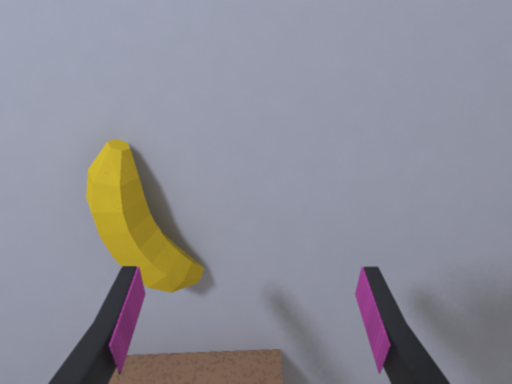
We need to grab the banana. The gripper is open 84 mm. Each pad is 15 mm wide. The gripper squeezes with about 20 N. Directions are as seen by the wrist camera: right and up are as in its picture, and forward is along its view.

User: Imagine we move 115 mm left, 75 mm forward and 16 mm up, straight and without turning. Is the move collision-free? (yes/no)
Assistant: no
